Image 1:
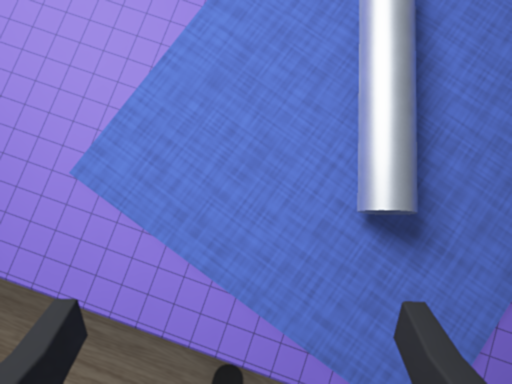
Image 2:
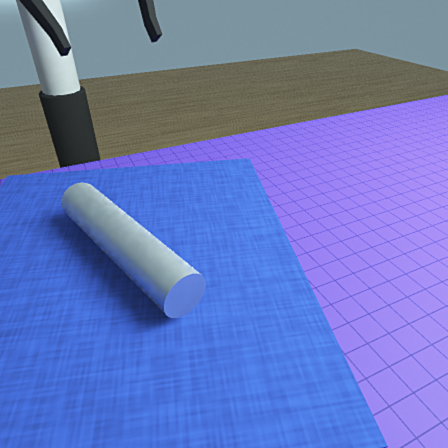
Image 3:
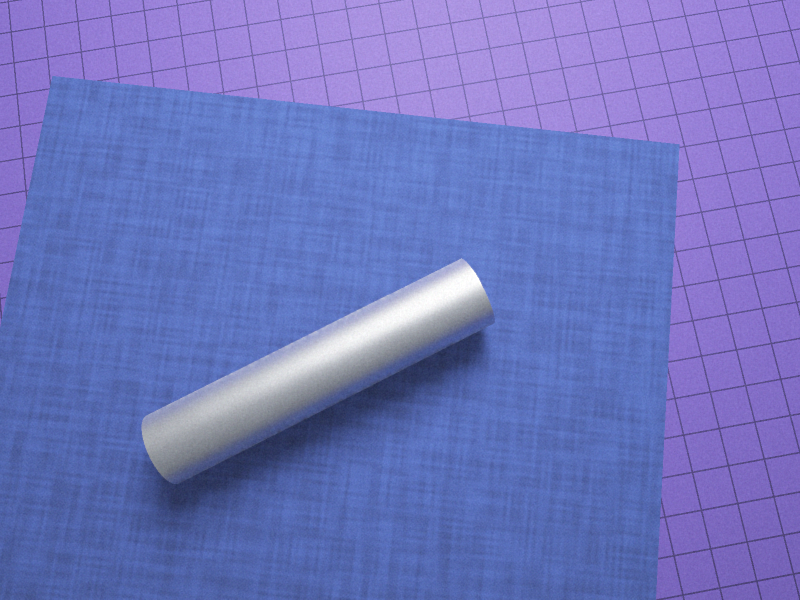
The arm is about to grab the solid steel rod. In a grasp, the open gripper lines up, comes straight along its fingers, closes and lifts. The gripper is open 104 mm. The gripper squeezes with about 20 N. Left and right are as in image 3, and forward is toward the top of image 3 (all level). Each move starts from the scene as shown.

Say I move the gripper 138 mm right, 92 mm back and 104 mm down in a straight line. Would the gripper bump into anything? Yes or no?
No

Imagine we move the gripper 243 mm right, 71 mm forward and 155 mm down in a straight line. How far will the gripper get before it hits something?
About 216 mm

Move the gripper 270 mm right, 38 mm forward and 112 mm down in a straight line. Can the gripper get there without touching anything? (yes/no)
yes
